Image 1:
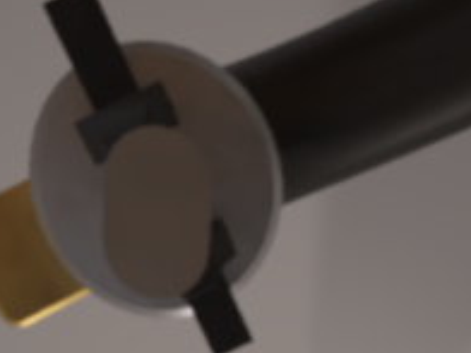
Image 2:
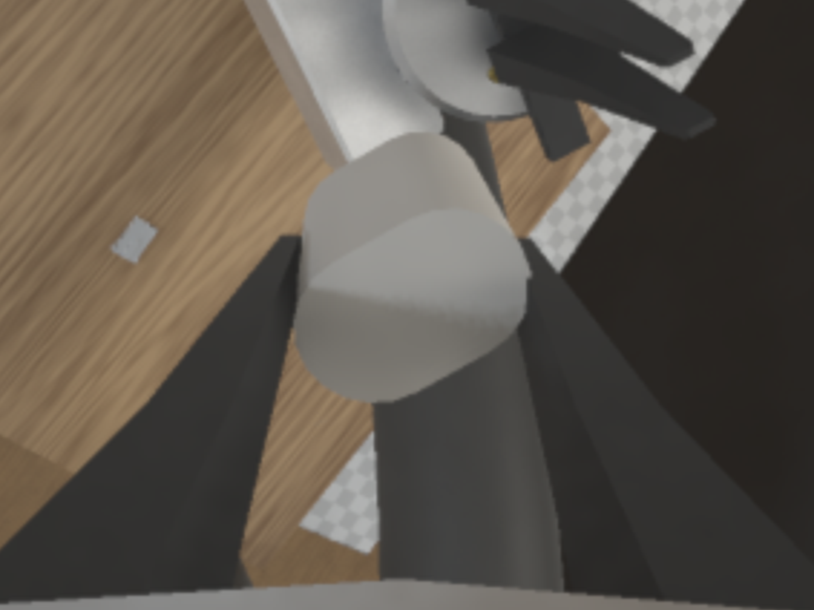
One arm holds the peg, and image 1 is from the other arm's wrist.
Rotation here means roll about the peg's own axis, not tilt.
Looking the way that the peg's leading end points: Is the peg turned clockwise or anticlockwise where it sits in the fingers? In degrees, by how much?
anticlockwise, 30°
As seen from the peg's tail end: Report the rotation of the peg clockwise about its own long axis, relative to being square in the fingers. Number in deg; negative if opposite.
-30
